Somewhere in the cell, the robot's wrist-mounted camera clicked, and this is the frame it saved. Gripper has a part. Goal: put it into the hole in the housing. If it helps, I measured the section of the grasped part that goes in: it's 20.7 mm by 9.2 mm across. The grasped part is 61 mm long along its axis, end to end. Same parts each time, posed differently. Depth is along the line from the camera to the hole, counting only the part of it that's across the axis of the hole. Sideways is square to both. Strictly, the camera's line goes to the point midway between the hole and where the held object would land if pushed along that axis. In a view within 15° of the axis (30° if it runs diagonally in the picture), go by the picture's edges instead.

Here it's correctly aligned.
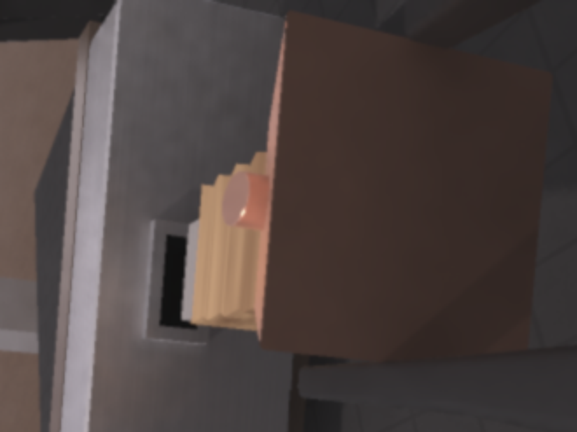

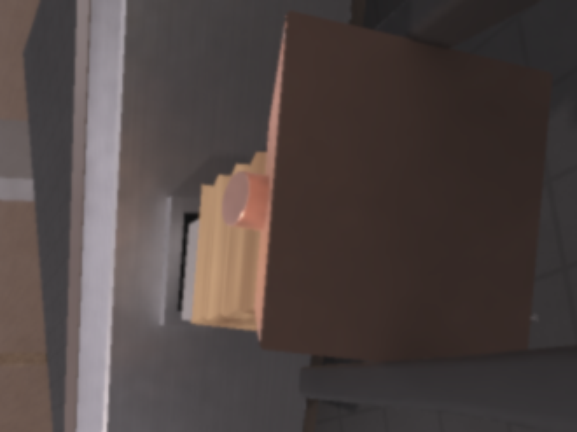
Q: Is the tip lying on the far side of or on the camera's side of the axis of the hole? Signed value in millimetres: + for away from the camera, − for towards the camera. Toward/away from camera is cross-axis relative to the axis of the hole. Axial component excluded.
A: -0.1
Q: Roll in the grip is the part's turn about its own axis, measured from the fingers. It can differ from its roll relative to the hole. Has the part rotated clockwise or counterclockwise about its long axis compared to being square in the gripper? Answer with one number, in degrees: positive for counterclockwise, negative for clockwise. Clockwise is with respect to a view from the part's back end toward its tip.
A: 0
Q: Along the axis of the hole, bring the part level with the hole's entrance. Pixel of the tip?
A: (198, 274)

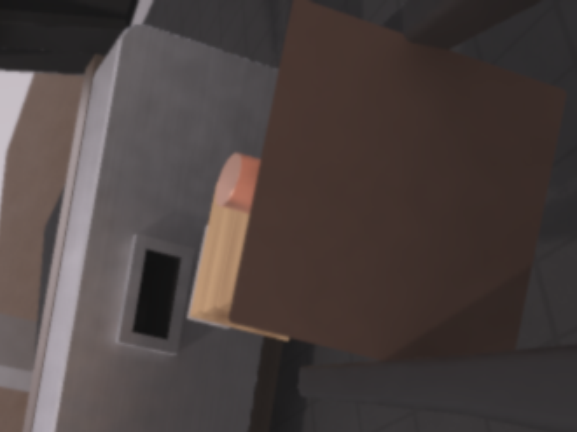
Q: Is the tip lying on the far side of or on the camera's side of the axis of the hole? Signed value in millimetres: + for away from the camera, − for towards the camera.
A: +3.3
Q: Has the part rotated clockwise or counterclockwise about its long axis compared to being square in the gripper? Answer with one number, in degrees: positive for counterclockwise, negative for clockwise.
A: -8
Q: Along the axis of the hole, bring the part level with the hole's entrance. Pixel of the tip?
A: (170, 295)

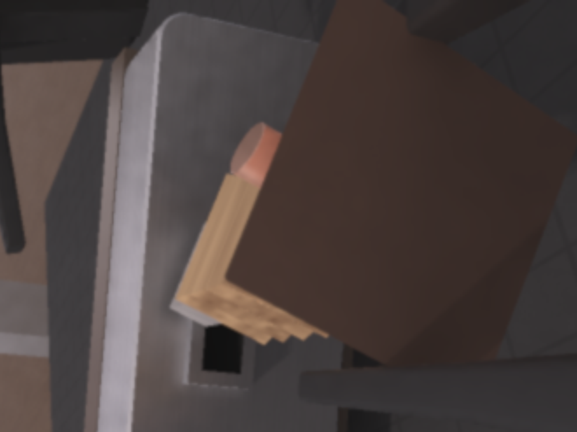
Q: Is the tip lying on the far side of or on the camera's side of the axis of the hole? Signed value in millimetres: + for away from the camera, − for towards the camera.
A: -2.9
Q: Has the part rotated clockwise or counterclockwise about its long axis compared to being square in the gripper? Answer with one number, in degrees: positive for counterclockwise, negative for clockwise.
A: -19
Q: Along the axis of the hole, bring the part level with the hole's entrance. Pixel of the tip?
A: (201, 275)

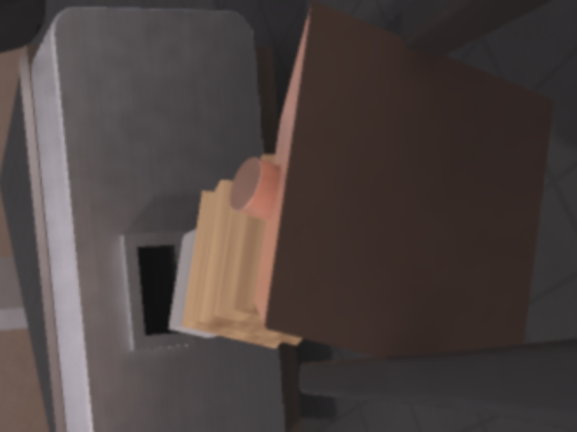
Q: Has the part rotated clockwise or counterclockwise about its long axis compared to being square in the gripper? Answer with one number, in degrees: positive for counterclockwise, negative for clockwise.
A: -6
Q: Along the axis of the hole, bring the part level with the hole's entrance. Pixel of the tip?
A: (161, 297)

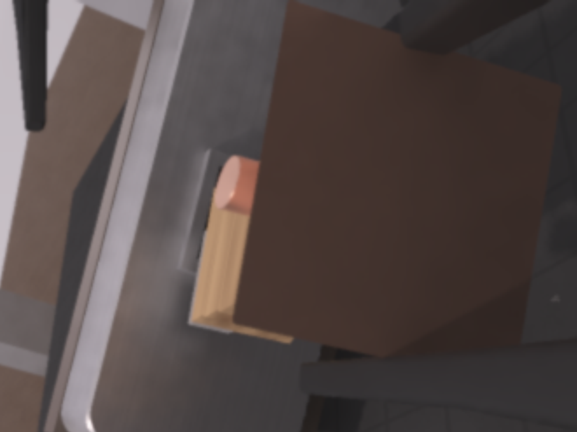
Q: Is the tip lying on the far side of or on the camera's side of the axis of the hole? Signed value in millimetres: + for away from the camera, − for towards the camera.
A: -9.4
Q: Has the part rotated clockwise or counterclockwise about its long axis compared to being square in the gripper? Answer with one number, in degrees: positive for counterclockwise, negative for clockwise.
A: -6
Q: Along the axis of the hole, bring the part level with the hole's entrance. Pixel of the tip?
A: (209, 284)

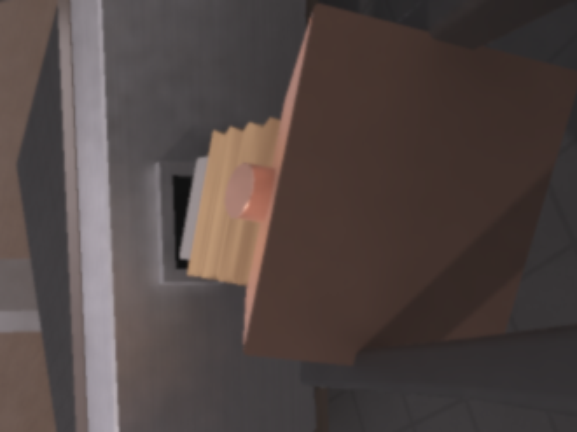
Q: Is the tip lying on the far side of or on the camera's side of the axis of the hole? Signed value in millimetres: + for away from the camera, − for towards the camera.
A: -1.7
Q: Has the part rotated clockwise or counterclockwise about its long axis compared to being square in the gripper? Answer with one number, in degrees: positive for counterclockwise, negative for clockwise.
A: 0
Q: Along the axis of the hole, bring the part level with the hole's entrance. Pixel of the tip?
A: (186, 222)
